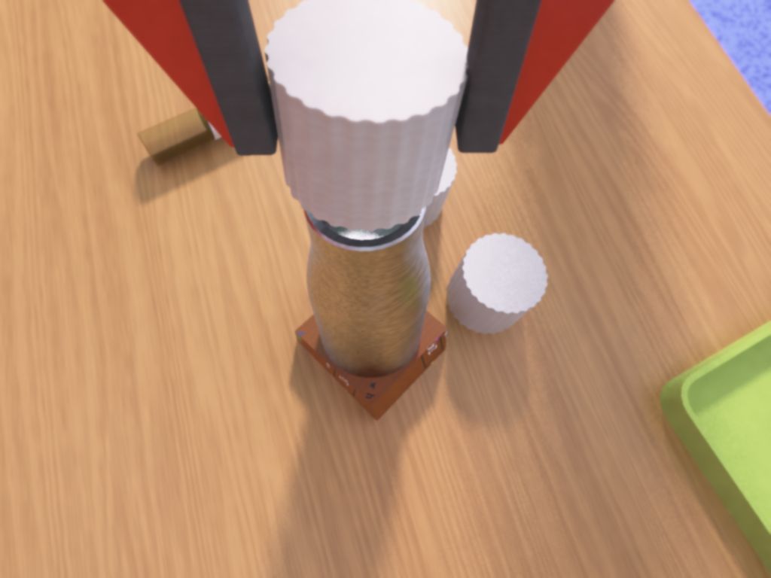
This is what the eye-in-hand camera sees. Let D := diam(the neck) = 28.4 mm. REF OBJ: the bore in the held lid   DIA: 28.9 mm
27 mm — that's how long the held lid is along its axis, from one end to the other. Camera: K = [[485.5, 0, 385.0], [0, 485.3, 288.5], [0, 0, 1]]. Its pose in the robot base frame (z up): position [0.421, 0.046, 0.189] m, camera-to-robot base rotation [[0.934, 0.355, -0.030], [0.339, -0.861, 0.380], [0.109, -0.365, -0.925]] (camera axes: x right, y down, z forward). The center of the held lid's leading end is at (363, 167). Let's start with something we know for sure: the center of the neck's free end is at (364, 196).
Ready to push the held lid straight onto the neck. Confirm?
Not yet. Tilt the held lid's rear end 4° left, pivoting on its leading end. Then push it straight on.
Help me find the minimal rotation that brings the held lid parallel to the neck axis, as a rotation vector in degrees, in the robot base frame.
[3, -3, 1]
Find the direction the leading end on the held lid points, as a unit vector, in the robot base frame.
[0.08, -0.11, -0.99]
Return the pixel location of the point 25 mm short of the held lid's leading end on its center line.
(368, 61)
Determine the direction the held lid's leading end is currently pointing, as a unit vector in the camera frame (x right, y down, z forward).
[-0.07, 0.48, 0.87]
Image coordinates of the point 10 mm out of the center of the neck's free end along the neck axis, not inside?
(363, 166)
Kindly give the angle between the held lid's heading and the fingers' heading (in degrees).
4°
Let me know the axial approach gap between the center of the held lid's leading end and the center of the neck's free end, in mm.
9.8 mm
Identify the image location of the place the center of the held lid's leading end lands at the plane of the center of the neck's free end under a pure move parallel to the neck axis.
(364, 196)
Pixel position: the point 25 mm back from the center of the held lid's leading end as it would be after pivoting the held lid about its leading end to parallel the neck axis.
(357, 63)
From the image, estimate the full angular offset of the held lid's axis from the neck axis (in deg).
4°
